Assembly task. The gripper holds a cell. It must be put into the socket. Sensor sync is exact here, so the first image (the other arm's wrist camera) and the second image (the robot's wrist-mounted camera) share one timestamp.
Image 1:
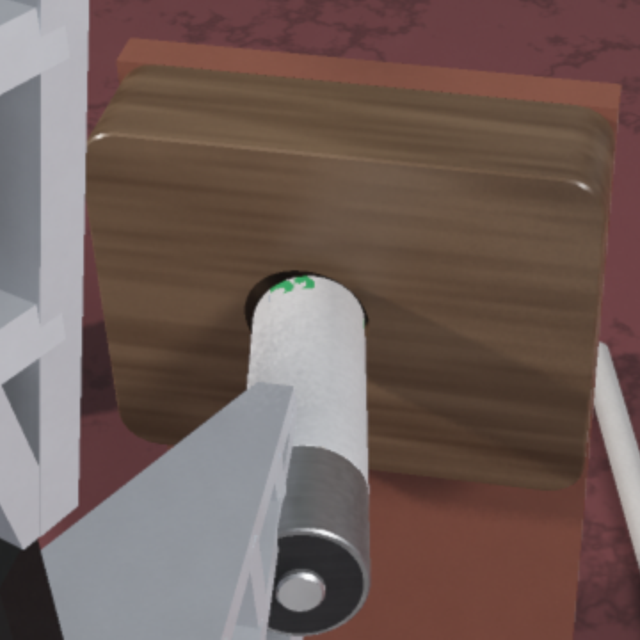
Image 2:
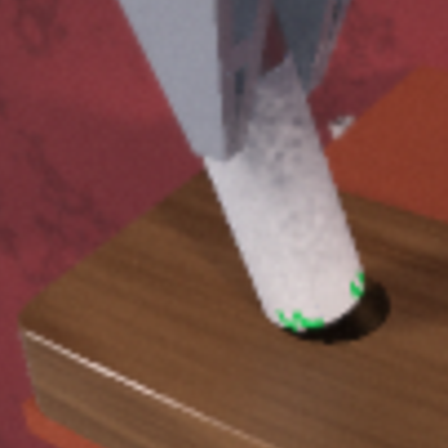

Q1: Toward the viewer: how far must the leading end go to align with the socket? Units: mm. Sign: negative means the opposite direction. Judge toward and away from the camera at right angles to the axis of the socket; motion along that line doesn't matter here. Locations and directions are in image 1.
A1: -2.5
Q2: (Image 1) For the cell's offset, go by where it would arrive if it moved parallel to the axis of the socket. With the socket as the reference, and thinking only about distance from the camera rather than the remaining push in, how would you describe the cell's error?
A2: Closer to the camera than the target
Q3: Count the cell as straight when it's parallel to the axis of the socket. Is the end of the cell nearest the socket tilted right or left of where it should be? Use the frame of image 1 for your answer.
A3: left
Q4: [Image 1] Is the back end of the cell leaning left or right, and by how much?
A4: Right, 9°
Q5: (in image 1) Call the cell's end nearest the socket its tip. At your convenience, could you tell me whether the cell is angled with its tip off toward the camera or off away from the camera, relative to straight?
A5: Away
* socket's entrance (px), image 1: (306, 320)
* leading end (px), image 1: (309, 322)
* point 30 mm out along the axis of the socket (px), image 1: (248, 487)
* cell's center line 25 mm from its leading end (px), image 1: (305, 438)
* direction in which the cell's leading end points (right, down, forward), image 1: [-0.07, -0.47, 0.88]
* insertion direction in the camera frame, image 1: [0.14, -0.59, 0.80]
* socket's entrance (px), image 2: (330, 304)
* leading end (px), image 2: (314, 294)
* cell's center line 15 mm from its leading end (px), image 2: (282, 206)
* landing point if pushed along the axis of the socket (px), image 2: (314, 311)
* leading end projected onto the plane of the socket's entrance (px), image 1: (314, 307)
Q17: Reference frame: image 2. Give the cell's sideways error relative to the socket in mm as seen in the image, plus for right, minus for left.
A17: -2.1 mm
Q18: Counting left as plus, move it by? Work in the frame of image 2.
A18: -2.1 mm
